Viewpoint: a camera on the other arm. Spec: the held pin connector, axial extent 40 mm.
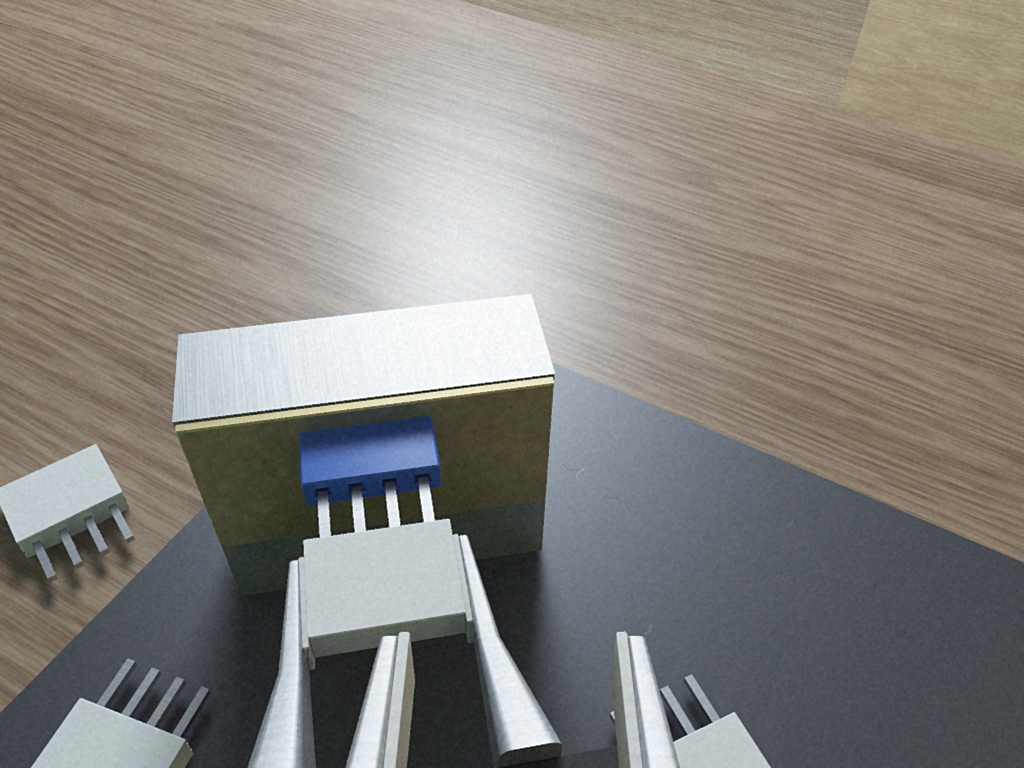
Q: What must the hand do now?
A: It's lined up and straight, so guide it straight in.
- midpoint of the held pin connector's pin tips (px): (373, 487)
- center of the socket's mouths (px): (372, 486)
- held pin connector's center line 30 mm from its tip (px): (385, 596)
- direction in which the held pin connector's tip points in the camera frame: [-0.19, -0.73, 0.66]

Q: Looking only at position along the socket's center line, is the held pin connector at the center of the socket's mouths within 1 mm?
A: yes
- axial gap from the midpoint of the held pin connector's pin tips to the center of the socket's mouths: 0.1 mm
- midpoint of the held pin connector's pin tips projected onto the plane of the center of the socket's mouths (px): (373, 486)
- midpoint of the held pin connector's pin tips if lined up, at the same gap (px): (372, 486)
